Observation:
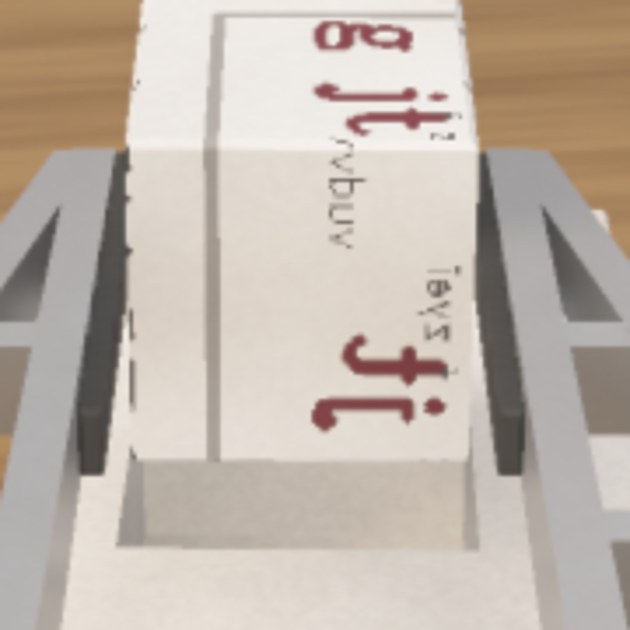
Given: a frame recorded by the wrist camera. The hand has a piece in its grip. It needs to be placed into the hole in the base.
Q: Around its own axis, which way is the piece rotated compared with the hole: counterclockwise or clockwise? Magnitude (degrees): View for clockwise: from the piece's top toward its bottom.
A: counterclockwise, 1°
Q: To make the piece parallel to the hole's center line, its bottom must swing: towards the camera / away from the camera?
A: towards
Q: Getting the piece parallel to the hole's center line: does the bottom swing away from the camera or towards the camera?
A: towards
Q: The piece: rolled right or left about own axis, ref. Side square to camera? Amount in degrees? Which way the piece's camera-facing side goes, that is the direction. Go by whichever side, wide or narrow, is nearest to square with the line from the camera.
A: 0°
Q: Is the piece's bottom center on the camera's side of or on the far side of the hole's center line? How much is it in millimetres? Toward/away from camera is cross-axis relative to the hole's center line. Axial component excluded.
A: camera's side, 1.1 mm
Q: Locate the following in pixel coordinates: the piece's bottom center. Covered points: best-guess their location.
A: [299, 374]
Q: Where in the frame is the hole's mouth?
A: [300, 456]
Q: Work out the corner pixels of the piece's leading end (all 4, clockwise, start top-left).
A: [154, 294], [444, 296], [459, 462], [139, 460]
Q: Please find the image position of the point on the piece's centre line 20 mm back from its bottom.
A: [301, 120]
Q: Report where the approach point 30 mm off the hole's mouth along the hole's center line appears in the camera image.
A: [299, 66]
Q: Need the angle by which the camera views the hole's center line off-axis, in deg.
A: 60°
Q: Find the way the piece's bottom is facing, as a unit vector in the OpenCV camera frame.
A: [-0.01, 0.92, 0.40]
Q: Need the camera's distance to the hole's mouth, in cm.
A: 20.4 cm
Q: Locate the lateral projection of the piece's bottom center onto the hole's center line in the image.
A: [300, 366]
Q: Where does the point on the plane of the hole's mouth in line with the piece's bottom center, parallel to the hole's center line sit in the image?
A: [300, 464]
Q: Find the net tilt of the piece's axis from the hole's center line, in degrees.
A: 4°
